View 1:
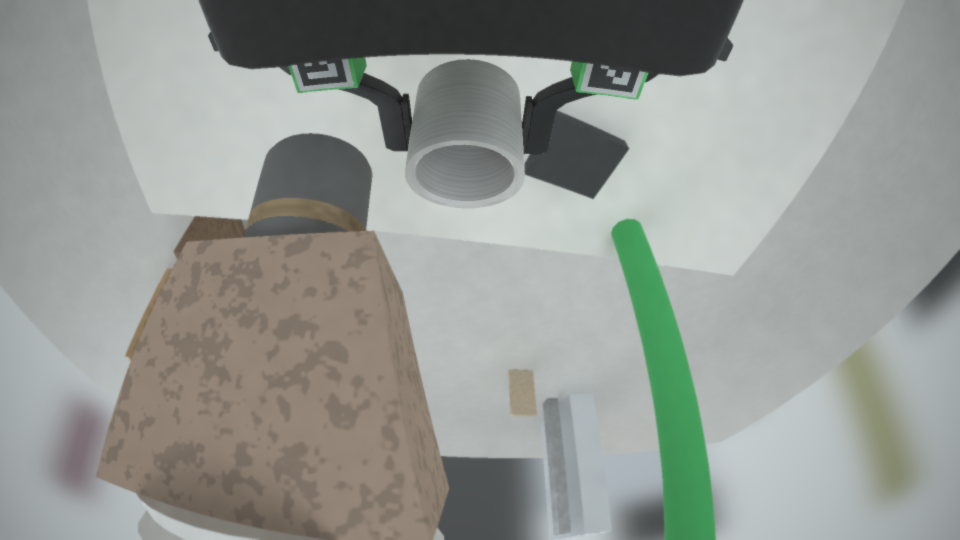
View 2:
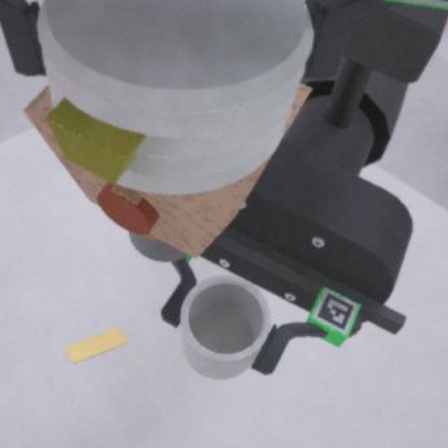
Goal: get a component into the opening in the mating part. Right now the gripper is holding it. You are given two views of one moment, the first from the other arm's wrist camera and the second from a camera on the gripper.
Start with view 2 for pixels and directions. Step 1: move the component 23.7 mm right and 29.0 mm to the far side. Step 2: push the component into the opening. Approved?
Not yet. That move goes the wrong way. Swing the component's rear end 3 degrees left, pivoting on its tip. Shift the component 23.7 mm right and 29.0 mm to the near side. Then slide it straight in.
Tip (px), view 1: (318, 168)
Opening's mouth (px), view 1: (464, 178)
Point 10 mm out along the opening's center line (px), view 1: (463, 210)
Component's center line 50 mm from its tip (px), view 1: (289, 388)
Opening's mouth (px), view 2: (226, 316)
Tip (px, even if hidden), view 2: (164, 230)
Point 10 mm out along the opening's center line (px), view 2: (228, 307)
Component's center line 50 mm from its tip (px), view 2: (169, 146)
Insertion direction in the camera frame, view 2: [-0.01, 0.47, 0.88]
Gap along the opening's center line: 7.3 mm
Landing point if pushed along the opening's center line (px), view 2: (165, 239)
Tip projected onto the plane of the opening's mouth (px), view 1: (325, 144)
